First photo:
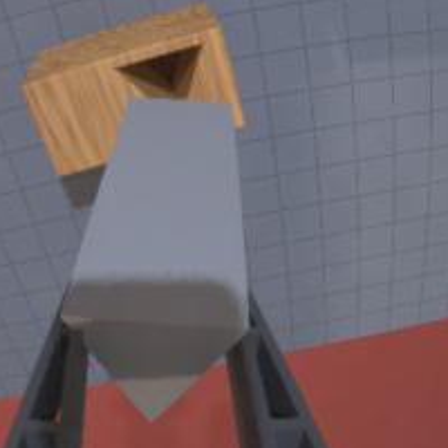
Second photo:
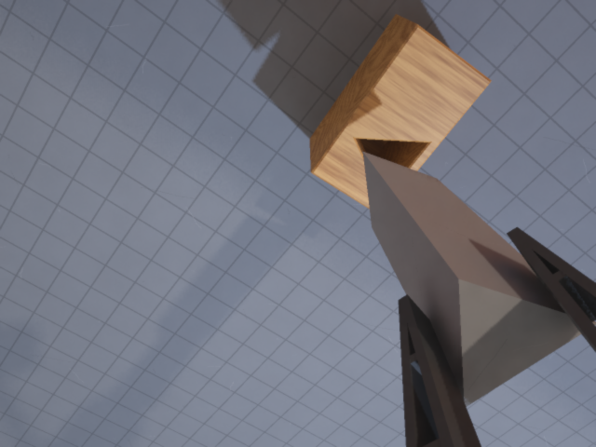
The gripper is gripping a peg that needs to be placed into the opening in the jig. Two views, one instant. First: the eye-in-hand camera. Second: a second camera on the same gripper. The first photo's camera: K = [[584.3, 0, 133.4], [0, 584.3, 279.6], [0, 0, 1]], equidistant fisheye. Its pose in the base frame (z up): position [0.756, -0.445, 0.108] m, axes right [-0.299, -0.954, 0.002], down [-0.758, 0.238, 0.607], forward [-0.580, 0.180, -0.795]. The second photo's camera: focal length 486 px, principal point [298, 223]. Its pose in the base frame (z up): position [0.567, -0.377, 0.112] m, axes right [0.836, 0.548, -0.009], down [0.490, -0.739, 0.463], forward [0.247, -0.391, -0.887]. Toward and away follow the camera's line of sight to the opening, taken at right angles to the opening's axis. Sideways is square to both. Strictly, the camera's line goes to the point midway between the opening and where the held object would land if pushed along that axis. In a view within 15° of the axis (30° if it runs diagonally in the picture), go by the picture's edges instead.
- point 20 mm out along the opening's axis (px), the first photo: [167, 93]
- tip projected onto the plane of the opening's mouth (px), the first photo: [172, 92]
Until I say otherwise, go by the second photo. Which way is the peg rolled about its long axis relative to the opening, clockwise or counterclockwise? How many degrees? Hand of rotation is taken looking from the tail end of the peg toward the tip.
clockwise, 17°
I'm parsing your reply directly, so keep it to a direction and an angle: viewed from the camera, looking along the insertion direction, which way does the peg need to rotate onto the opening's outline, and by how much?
counterclockwise 17°
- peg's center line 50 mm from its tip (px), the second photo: [417, 222]
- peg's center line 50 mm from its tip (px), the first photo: [172, 184]
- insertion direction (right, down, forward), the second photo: [0.01, -0.46, 0.89]
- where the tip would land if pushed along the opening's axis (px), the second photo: [378, 157]
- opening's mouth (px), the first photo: [165, 80]
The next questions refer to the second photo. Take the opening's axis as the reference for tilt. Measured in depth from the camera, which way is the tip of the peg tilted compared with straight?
Away from the camera
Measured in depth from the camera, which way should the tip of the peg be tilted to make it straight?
Toward the camera
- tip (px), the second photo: [390, 186]
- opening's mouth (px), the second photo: [389, 161]
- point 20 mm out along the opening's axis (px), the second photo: [394, 173]
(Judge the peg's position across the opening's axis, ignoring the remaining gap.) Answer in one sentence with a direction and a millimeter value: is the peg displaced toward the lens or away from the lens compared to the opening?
It is displaced 5.1 mm toward the lens.
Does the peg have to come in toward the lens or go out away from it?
out
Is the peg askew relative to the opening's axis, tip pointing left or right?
left
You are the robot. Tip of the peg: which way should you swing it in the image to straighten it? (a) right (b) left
a
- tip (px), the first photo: [179, 126]
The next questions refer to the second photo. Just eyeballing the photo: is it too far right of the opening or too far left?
It's too far left.
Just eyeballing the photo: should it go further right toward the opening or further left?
It should go further right.
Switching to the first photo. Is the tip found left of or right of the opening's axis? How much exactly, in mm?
right, 2.3 mm
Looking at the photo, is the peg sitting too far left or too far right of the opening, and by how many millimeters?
Too far right, 2.3 mm
